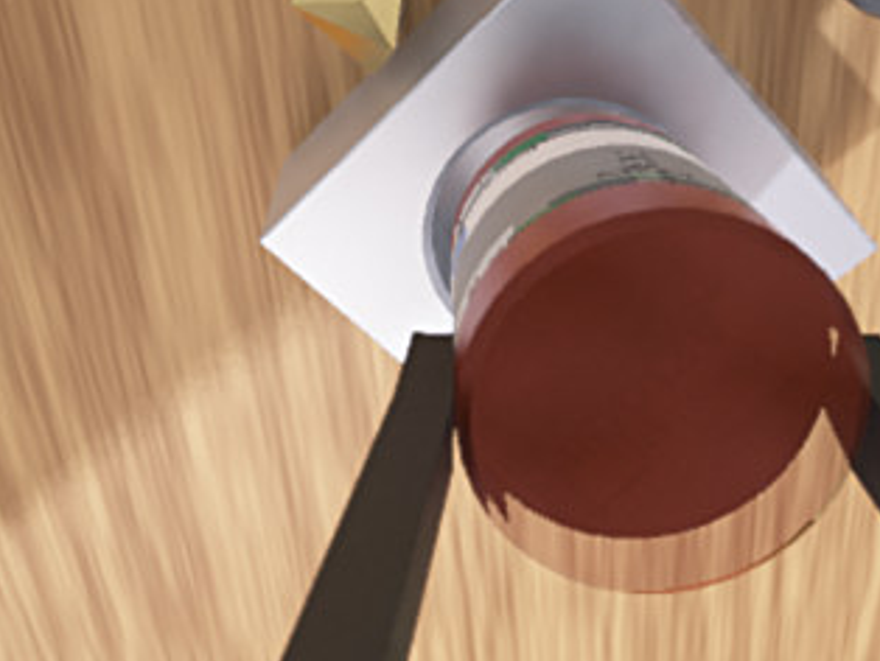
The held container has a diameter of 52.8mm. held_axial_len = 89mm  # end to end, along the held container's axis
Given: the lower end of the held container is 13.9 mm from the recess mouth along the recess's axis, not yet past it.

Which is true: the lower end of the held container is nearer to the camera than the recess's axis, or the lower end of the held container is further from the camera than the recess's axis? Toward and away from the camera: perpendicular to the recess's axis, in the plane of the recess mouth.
Nearer
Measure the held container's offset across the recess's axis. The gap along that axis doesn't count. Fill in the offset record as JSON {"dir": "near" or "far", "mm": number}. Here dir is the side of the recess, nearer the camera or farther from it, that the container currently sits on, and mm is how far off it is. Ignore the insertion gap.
{"dir": "near", "mm": 3.6}
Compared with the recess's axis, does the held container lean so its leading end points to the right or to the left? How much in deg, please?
3 degrees left
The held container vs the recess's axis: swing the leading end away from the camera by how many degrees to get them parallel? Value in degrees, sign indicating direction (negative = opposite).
-11
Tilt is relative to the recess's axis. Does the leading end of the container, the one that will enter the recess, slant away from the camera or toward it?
away
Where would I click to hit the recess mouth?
[565, 239]
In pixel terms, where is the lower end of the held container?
[585, 248]
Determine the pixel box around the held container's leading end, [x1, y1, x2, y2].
[462, 123, 709, 364]
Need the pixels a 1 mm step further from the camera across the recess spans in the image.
4.4
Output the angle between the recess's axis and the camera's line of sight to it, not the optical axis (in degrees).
25
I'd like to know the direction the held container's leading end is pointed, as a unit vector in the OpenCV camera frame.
[-0.01, -0.36, 0.93]
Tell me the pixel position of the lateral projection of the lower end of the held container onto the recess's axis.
[571, 268]
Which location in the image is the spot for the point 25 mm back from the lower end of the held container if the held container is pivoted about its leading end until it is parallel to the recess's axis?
[599, 308]
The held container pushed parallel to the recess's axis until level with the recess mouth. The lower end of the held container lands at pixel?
[578, 219]
